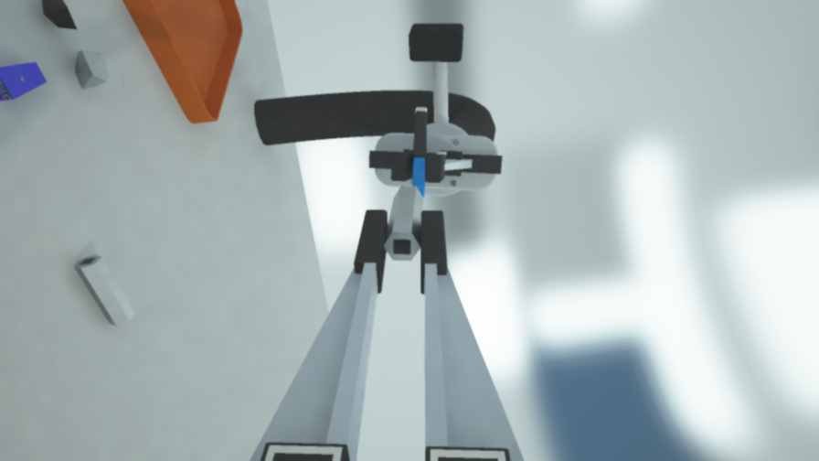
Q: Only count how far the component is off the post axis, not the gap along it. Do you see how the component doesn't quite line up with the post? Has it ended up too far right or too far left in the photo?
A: It's ended up too far left.
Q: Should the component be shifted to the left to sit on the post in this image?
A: No
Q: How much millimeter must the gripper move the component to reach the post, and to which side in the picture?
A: 4.6 mm to the right
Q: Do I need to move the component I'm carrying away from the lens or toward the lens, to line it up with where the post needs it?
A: I need to move it toward the lens.
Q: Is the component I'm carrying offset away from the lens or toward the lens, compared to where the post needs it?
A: It's offset away from the lens.
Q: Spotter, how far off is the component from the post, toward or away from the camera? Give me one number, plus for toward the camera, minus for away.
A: -1.0 mm
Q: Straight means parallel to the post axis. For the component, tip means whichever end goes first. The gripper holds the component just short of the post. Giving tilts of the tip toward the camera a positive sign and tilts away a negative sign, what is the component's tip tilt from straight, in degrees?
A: -4°
